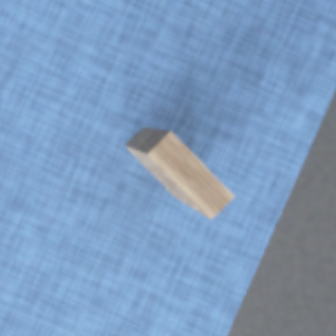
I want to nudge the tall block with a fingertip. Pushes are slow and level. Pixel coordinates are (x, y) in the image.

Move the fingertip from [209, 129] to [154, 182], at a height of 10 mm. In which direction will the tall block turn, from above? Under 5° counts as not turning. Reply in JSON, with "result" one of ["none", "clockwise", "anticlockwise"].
{"result": "clockwise"}
